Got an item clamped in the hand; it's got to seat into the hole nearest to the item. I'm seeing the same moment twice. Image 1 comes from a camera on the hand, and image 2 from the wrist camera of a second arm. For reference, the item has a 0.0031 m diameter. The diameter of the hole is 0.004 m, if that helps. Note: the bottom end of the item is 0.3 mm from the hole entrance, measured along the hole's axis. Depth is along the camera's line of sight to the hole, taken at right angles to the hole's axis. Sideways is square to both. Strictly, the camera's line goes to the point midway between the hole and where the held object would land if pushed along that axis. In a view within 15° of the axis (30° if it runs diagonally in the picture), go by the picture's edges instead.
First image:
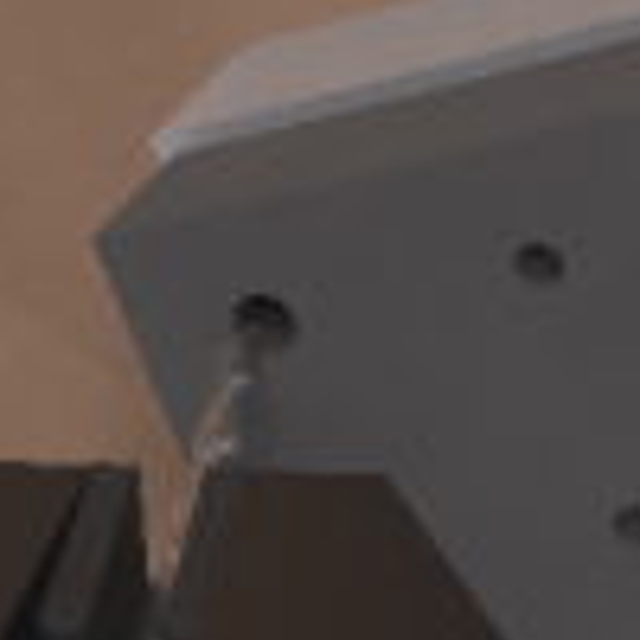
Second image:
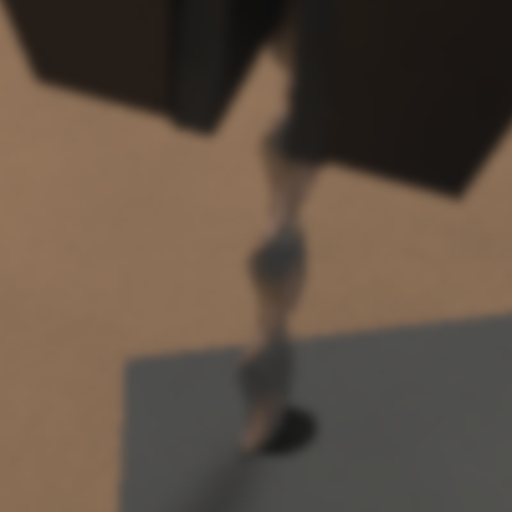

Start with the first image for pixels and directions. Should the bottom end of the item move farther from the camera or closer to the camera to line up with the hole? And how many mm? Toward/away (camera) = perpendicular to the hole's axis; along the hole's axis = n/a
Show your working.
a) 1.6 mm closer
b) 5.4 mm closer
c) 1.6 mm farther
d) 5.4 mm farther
The first image: leading end at (249, 346), hole at (264, 324)
The second image: leading end at (256, 442), hole at (281, 430)
Let g be the gap along the axis, d the offset away from the first image's camera, and s the offset to the right in the first image
s ≈ 0.1 mm
In the first image it looks 1.6 mm out along the axis: 0.56 g + 0.83 d = 1.6
In the second image it looks -0.3 mm out along the axis: 0.73 g - 0.33 d - 0.6 s = -0.3
Solving: g = 0.4 mm, d = 1.6 mm
Final answer: a
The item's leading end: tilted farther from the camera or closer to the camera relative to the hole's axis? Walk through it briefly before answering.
Leading end at (249, 346)
10 mm back along its center line: (227, 427)
If it were straight, that would be at (186, 427)
The difference has a component of 21.6 px closer to the camera
At about 14.5 px/mm, that's 21.6 / 14.5 = 1.5 mm
Its tail end leans asin(1.5 / 10) = 9° that way, so its leading end points farther from the camera
Final answer: farther
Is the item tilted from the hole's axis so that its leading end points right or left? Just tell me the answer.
left
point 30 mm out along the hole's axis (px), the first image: (52, 597)
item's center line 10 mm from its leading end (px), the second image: (272, 309)
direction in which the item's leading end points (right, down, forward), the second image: [-0.17, 0.74, 0.65]
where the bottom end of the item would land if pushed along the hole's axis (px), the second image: (257, 446)
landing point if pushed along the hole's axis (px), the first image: (251, 344)
